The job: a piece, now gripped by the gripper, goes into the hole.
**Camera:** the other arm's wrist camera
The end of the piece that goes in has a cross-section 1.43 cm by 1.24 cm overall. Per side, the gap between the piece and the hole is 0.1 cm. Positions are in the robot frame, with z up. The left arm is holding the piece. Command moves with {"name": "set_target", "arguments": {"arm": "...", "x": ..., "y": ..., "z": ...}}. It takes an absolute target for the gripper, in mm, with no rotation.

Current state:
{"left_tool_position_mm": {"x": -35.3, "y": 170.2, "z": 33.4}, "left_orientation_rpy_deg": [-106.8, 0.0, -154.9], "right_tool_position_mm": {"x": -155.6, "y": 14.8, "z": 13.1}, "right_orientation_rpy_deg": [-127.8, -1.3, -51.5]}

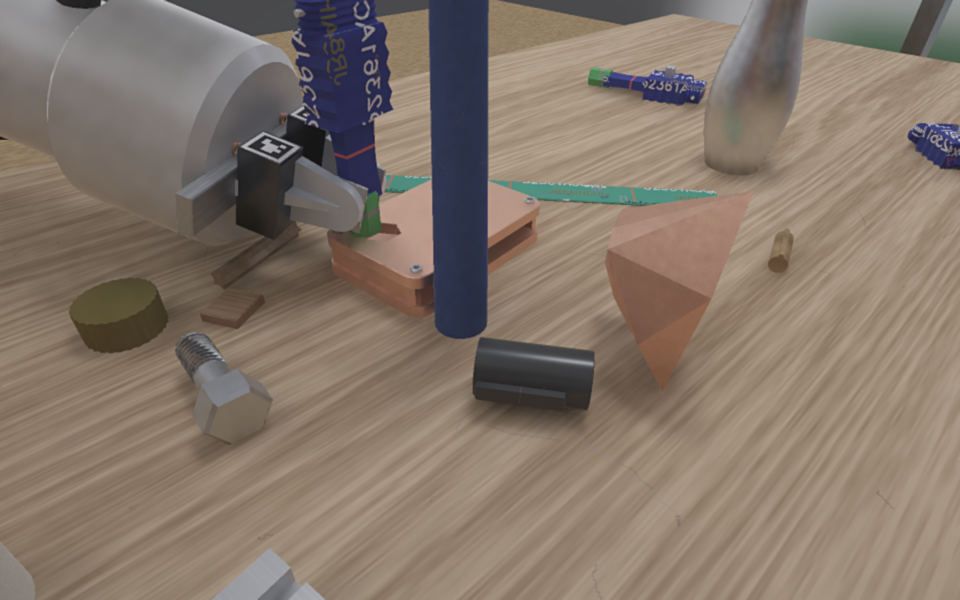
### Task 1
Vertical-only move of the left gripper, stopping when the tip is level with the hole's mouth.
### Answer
{"name": "set_target", "arguments": {"arm": "left", "x": -35.3, "y": 170.2, "z": 33.3}}
